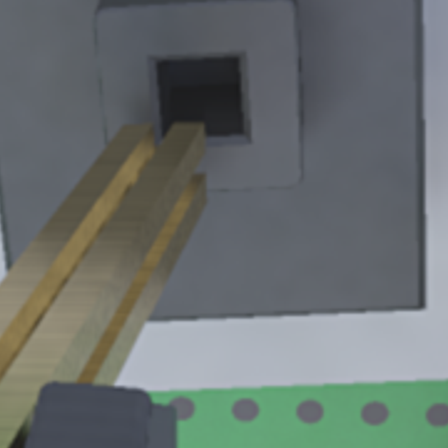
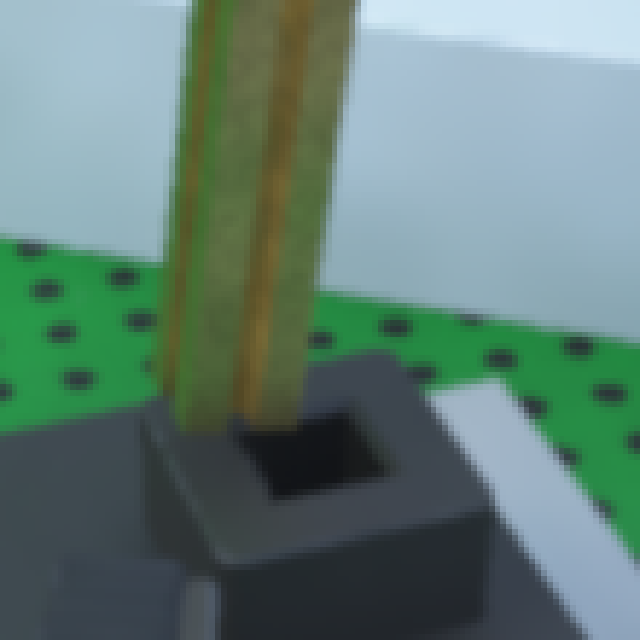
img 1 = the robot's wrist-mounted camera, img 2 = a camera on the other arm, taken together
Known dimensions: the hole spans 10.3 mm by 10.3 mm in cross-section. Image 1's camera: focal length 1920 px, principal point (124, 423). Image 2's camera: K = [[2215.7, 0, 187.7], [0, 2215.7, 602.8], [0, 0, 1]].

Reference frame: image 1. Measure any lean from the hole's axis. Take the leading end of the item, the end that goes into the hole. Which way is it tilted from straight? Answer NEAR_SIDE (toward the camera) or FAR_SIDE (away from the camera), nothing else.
FAR_SIDE
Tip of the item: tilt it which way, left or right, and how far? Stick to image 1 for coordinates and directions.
6° to the left
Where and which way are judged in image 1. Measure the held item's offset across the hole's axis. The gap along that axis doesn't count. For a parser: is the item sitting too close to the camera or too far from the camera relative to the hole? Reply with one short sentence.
It is too far from the camera.
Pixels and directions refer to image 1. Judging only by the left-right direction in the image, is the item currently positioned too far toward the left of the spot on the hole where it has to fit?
Yes
